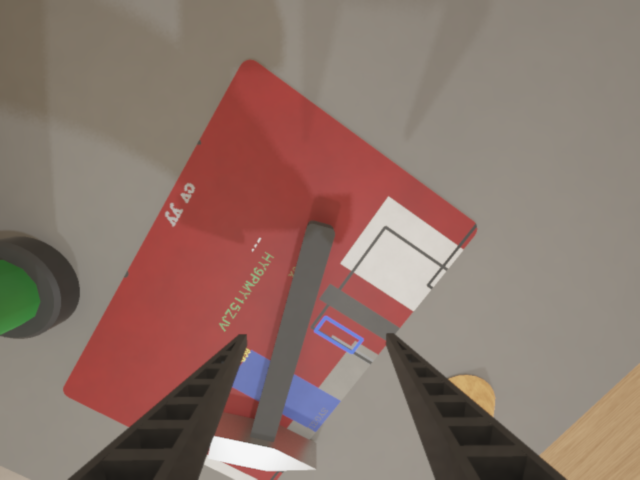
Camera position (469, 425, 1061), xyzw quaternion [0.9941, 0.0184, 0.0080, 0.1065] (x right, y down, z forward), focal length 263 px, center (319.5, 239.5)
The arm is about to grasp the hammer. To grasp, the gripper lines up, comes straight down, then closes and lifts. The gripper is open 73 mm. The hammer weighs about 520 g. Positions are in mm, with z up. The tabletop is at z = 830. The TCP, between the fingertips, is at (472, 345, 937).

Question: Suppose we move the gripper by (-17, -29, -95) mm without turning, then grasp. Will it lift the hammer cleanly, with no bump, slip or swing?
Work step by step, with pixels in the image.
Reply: Open fingertips: (256, 306) and (337, 306)
Their height above the table: 12 mm
Way in: clear.
The fingers overlap it by 8 mm from their tips.
Width at the pads: 26 mm
Once gripped, the pads press on it about 15° from head-on.
Weight: about 520 g
Center of mass: (260, 431), 140 mm horizontally from the middle of where it's gripped
That's more twist than the pads can resist.
Answer: No

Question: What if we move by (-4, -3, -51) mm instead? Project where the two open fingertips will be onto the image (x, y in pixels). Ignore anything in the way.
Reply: (260, 301) and (362, 301)

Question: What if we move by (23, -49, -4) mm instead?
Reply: (290, 412) and (415, 411)
